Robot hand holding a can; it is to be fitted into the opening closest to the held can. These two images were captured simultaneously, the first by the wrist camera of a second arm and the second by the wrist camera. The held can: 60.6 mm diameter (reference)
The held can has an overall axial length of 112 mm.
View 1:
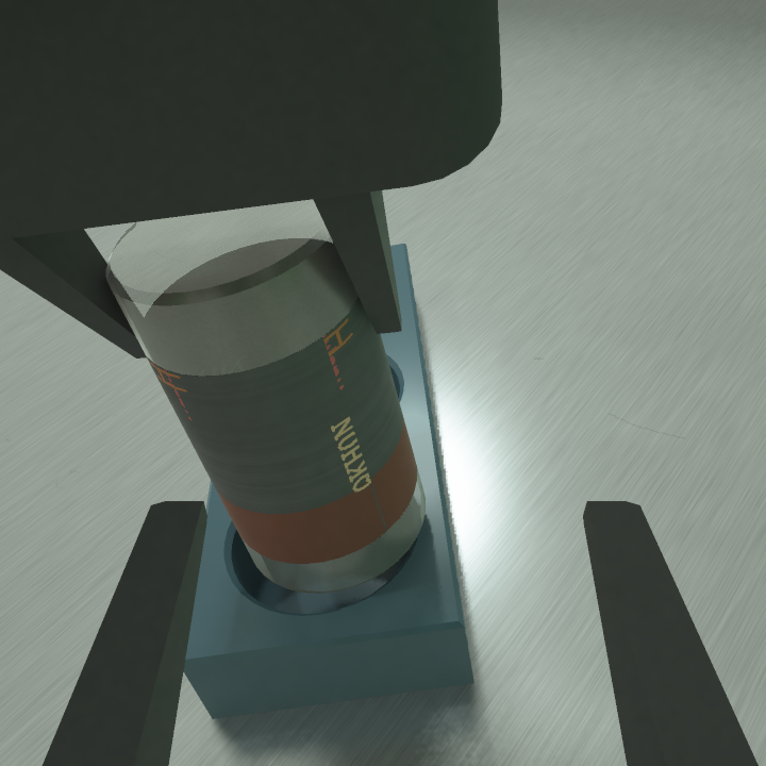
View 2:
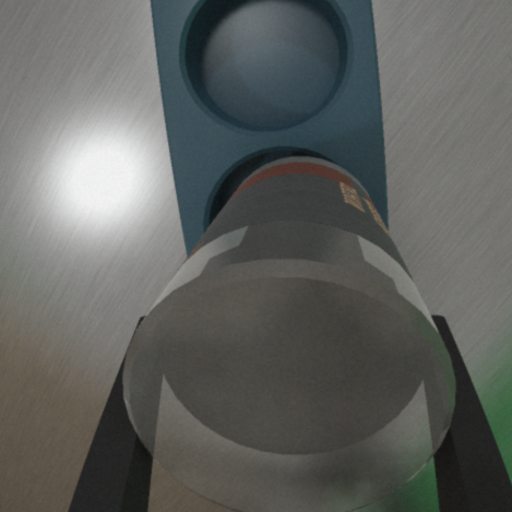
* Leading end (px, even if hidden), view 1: (337, 519)
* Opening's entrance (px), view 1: (321, 529)
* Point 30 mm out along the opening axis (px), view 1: (300, 467)
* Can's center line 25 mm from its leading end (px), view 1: (317, 467)
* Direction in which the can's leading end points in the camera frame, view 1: [0.22, 0.75, 0.63]
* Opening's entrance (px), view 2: (285, 228)
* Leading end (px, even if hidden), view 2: (301, 231)
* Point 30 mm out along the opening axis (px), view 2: (285, 254)
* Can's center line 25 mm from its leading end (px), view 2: (299, 253)
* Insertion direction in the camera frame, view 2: [0.00, -0.34, 0.94]
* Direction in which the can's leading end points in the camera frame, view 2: [0.05, -0.34, 0.94]
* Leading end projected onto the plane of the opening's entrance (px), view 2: (300, 228)
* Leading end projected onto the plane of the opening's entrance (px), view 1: (339, 527)

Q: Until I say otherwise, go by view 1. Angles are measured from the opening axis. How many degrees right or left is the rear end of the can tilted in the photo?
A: 3° left.

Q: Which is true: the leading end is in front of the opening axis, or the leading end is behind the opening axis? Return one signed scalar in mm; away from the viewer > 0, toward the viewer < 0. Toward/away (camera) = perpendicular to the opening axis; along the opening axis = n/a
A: -2

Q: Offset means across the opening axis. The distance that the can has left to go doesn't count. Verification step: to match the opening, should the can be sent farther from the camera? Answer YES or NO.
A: YES

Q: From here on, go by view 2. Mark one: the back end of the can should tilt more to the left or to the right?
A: right

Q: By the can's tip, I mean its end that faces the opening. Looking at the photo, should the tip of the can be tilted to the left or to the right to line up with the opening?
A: To the left.
